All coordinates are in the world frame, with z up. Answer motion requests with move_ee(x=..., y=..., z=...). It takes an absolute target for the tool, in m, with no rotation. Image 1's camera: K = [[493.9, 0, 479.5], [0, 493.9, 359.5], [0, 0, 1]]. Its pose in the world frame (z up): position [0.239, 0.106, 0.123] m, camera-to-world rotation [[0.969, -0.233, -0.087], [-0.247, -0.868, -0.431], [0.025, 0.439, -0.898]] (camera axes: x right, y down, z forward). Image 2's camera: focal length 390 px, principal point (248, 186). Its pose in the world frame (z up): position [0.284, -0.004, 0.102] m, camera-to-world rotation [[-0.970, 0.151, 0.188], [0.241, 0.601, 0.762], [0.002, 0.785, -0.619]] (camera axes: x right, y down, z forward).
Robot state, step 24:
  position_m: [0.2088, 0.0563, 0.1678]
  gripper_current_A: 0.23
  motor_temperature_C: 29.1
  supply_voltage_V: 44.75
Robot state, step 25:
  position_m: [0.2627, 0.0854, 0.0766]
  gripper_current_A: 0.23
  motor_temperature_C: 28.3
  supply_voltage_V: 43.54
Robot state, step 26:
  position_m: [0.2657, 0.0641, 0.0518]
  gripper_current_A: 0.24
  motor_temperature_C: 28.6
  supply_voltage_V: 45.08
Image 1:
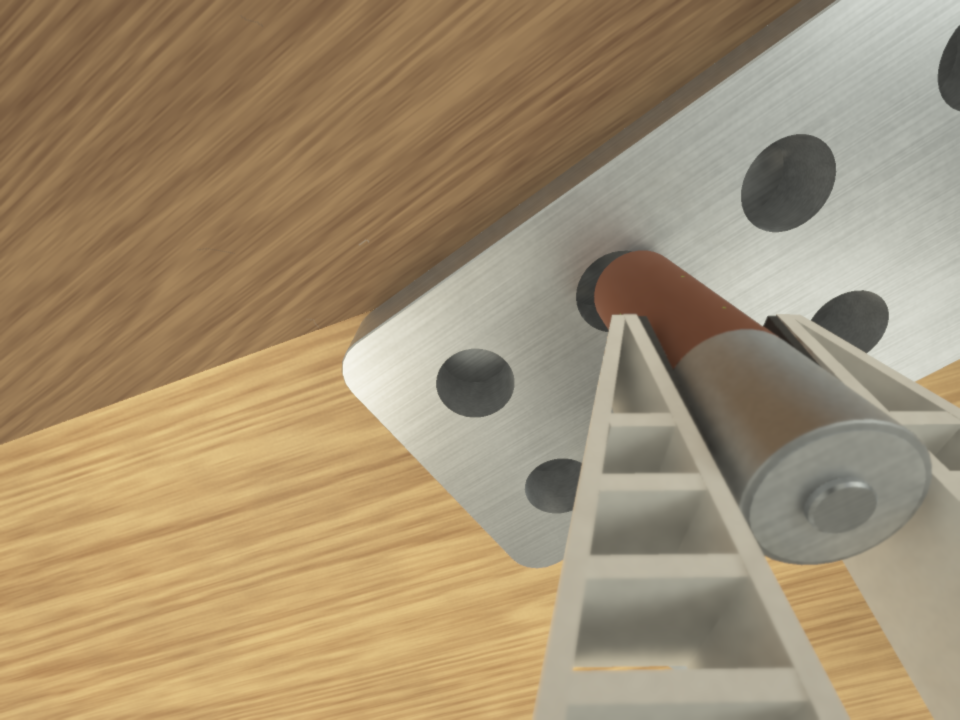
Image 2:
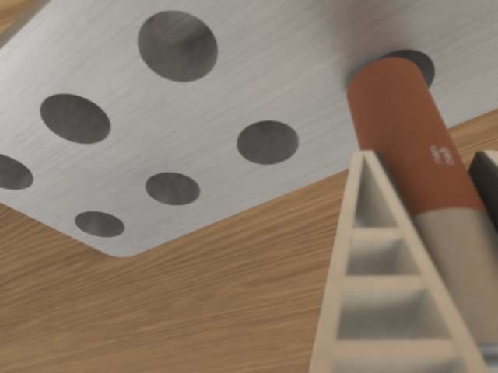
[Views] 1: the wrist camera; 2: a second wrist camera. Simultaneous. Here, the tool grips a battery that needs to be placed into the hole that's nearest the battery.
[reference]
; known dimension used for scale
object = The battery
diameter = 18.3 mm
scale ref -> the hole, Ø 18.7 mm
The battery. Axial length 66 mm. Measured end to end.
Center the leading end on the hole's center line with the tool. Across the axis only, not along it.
move_ee(x=0.2623, y=0.0643, z=0.0518)
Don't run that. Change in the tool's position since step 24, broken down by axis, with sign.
[0.0569, 0.0078, -0.1160]
